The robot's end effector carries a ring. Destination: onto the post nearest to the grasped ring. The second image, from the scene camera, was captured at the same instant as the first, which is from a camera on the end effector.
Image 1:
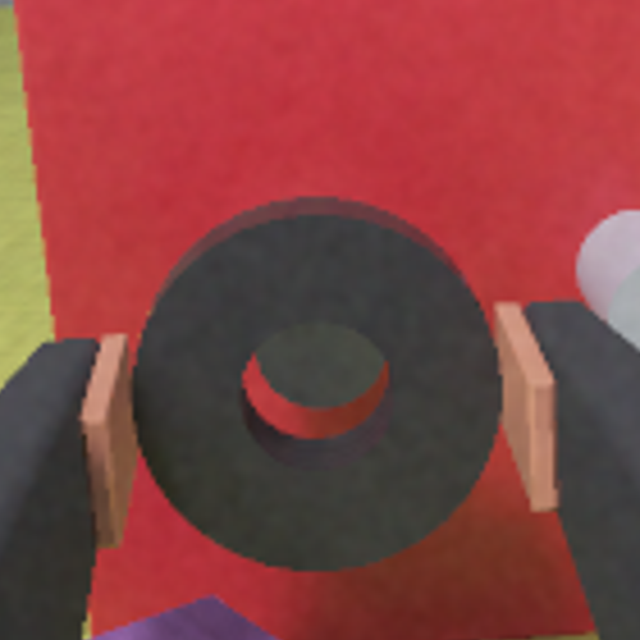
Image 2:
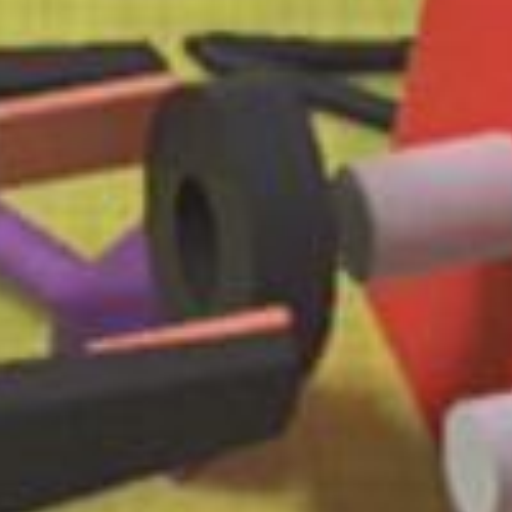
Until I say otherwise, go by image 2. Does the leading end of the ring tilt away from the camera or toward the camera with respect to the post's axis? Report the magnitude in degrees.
Away, 3 deg
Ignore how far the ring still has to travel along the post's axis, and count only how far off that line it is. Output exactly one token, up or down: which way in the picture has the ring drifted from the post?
up
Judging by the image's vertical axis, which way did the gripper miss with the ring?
Up
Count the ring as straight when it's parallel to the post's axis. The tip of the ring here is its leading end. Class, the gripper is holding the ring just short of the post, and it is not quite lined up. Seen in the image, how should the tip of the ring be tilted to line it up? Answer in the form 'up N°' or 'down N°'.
up 3°
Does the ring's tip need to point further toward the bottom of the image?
No
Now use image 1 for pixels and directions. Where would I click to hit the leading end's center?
(315, 368)
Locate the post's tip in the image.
(321, 346)
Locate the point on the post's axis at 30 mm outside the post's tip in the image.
(330, 451)
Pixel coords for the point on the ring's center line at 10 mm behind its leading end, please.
(317, 396)
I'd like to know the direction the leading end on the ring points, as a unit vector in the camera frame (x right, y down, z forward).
[-0.05, -0.22, 0.98]
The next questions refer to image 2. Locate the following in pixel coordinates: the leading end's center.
(279, 229)
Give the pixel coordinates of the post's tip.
(351, 224)
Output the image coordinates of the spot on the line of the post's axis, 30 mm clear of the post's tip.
(109, 271)
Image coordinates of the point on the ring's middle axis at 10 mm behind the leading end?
(199, 241)
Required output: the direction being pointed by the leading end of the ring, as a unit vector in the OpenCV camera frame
[0.96, -0.18, 0.22]
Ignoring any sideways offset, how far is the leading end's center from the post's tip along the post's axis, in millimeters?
8.9 mm
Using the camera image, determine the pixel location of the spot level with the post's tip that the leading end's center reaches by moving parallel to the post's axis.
(350, 215)
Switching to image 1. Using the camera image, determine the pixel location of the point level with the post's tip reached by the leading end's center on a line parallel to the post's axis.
(313, 341)
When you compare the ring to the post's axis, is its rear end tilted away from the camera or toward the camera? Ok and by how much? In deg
Toward, 4 deg
